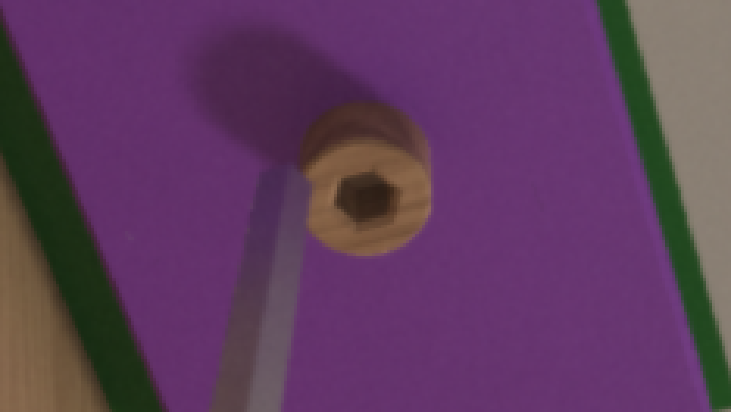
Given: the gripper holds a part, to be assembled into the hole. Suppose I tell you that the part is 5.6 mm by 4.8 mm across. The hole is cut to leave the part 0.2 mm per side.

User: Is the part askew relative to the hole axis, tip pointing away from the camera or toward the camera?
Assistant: away

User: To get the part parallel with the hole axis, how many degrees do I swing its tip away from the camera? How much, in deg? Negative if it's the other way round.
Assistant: -6

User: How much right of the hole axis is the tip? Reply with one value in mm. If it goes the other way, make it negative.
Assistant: -7.3

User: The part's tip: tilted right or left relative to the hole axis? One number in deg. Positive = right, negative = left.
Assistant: 2

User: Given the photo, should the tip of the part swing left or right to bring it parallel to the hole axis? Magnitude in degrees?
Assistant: left, 2°

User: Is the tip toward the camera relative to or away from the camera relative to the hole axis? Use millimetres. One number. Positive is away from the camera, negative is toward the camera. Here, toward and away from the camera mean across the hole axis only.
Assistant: -6.4

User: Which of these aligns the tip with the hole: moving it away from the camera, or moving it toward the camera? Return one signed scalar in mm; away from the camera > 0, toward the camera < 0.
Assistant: 6.4

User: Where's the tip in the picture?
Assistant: (283, 189)

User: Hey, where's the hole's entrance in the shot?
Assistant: (363, 200)

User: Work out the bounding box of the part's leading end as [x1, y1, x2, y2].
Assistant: [254, 162, 312, 216]

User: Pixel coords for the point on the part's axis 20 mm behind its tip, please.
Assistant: (264, 299)

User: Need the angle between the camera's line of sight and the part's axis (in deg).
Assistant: 26°

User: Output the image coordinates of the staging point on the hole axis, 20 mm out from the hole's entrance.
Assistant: (362, 325)

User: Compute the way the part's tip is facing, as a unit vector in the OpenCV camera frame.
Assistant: [0.05, -0.30, 0.95]

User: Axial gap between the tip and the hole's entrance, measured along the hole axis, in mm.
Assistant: 9.1 mm

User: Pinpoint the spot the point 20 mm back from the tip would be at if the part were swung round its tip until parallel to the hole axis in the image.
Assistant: (273, 322)

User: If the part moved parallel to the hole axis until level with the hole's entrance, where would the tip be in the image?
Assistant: (287, 137)

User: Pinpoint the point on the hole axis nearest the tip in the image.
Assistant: (363, 254)
